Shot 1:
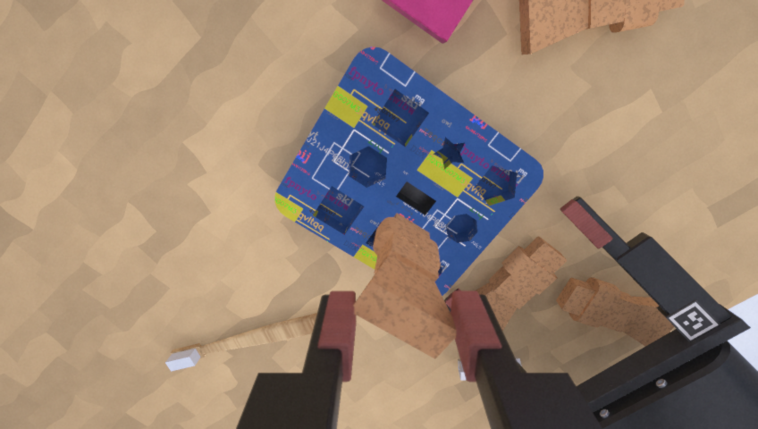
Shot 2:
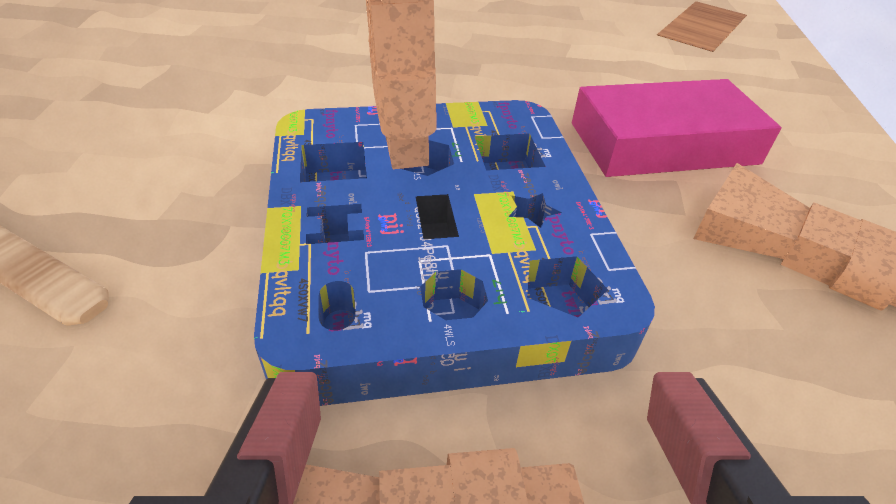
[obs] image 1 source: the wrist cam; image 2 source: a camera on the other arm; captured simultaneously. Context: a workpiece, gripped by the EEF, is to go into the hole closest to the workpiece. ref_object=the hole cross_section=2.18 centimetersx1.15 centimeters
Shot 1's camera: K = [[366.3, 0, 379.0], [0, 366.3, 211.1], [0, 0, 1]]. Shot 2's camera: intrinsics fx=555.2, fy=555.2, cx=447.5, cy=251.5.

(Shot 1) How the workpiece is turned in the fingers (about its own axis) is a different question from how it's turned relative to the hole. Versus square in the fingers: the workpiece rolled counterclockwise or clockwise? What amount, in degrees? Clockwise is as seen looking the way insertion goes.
31.9° clockwise
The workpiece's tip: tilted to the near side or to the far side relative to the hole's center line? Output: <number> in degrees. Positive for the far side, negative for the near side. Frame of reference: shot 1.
-0.3
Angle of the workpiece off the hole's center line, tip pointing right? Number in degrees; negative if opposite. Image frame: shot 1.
+2.8
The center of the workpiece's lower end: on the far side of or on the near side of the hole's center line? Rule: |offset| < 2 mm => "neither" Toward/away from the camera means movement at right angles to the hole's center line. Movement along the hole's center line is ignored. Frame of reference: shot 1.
far side
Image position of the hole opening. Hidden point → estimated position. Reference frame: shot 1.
[416, 198]
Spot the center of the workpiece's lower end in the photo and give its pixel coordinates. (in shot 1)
[407, 229]
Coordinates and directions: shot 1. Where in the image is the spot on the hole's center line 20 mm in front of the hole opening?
[418, 211]
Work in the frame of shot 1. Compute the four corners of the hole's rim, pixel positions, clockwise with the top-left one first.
[406, 181], [436, 201], [425, 215], [395, 196]
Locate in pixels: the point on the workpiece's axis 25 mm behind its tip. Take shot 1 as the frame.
[406, 252]
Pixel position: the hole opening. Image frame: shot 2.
[436, 215]
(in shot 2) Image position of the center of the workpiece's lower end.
[405, 148]
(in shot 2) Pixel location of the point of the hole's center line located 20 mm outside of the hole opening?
[438, 166]
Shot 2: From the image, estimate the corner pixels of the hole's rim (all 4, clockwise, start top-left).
[415, 196], [448, 194], [459, 236], [423, 239]
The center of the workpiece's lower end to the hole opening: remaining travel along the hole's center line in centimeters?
2.7 cm
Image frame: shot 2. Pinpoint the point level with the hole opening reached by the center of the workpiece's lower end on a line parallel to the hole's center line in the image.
[406, 217]
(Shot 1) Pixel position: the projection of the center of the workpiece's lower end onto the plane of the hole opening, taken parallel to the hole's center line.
[406, 211]
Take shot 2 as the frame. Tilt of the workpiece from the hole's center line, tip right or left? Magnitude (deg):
2.3° right
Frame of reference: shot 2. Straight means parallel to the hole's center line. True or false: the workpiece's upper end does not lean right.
true
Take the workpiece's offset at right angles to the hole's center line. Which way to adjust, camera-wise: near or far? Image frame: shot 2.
Far.
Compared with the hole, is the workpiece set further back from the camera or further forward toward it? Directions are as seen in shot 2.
Further forward
